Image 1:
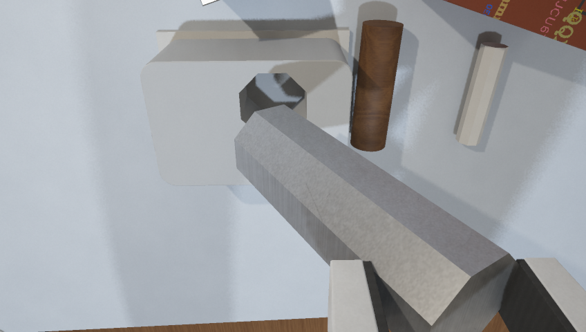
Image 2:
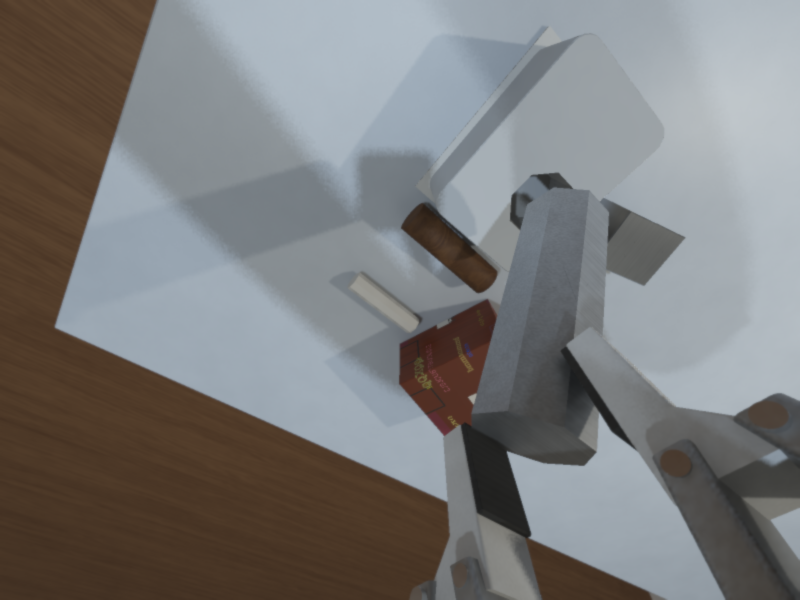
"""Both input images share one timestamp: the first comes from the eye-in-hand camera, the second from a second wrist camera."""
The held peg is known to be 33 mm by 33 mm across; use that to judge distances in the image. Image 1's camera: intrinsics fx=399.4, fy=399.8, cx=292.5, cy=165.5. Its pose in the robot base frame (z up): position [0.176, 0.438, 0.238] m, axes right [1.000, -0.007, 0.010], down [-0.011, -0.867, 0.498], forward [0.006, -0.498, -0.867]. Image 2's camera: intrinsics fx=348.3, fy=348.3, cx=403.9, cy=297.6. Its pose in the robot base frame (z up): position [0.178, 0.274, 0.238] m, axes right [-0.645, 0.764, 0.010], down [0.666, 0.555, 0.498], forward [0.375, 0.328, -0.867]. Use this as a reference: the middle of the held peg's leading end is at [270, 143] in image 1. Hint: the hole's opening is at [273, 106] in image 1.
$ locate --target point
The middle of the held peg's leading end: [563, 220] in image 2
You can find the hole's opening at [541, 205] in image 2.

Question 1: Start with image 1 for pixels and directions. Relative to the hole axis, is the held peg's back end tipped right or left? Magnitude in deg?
right, 32°

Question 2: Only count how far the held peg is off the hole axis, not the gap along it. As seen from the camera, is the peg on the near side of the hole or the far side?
far

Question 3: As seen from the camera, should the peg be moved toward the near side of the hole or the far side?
near

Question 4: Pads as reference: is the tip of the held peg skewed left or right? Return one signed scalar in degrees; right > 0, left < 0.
-31
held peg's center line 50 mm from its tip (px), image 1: [343, 204]
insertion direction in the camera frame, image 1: [-0.01, -0.50, 0.87]
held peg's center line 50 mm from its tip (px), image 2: [549, 305]
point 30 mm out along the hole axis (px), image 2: [564, 222]
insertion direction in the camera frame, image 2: [-0.01, -0.50, 0.87]
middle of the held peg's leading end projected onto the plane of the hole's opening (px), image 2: [537, 201]
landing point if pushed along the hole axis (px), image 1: [273, 112]

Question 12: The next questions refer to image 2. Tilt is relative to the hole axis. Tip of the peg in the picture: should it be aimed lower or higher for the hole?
lower

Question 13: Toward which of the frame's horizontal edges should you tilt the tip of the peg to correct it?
Toward the bottom edge

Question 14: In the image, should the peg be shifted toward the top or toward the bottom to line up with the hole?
Toward the bottom
